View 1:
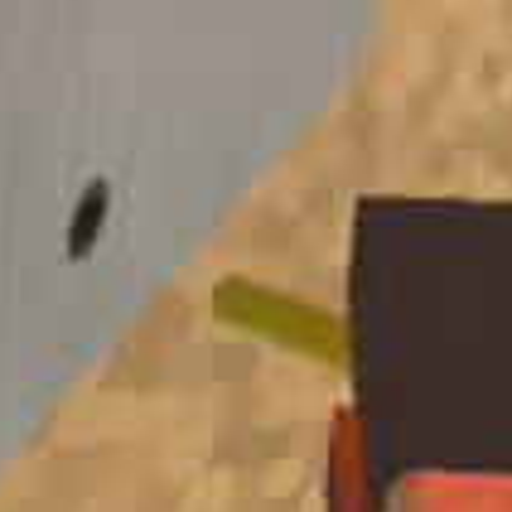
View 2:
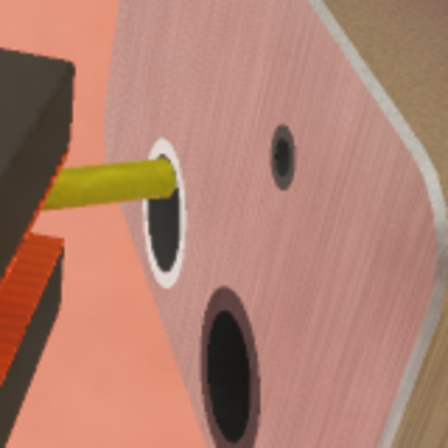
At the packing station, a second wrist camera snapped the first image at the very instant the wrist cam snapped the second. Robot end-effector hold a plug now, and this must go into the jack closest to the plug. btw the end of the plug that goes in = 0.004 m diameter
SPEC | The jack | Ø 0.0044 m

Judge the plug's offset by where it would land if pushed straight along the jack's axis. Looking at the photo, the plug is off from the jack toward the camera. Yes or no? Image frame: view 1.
Yes
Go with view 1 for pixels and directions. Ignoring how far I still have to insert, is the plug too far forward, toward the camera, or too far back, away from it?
It's too far forward.
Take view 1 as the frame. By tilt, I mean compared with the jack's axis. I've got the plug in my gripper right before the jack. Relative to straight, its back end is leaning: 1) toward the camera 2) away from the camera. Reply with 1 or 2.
1
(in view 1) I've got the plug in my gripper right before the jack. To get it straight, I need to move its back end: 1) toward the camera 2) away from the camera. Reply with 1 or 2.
2
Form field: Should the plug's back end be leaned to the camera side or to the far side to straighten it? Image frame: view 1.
The back end should be leaned 6° to the far side.
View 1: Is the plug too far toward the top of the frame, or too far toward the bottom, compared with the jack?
Too far toward the bottom
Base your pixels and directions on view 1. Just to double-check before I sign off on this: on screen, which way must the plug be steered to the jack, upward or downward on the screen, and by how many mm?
Upward, 2 mm
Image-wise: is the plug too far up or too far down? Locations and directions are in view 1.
Too far down
